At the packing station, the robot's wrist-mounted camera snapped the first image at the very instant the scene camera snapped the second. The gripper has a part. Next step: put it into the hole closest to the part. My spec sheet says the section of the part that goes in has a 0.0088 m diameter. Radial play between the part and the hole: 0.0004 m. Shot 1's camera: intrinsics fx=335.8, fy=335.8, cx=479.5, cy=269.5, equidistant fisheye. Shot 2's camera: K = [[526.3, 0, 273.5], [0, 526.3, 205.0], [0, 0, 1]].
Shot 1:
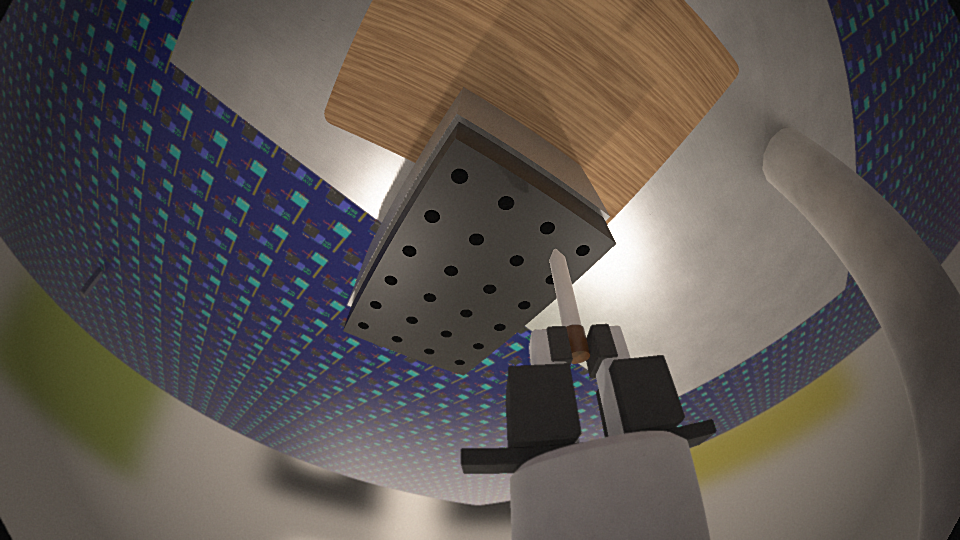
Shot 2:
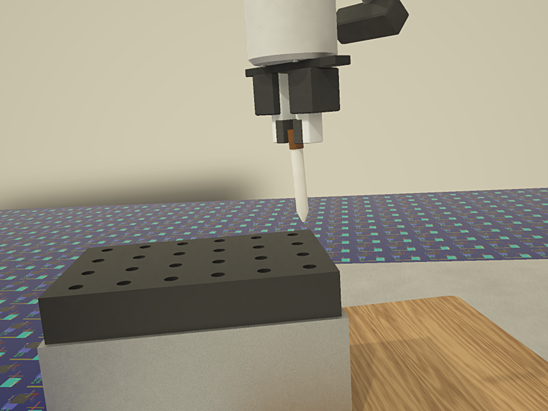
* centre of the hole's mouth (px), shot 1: (547, 228)
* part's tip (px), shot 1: (555, 250)
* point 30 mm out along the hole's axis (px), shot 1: (555, 259)
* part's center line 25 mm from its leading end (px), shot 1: (562, 283)
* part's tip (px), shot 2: (303, 221)
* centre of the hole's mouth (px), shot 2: (303, 254)
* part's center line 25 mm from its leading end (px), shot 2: (300, 188)
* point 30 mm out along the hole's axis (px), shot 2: (300, 215)
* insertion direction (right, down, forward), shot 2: [0.06, 0.98, 0.19]
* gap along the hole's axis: 25 mm
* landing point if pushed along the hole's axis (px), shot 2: (305, 253)
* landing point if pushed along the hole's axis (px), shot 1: (548, 225)
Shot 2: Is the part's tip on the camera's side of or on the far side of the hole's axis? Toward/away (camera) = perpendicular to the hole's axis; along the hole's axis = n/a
far side
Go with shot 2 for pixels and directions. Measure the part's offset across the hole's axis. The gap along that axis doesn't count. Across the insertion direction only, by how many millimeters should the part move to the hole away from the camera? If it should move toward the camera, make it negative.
-1 mm
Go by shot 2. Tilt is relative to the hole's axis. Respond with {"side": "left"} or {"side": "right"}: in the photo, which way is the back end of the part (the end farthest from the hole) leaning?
{"side": "left"}
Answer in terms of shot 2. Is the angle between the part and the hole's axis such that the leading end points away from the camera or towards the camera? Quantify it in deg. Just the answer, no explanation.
2 degrees away
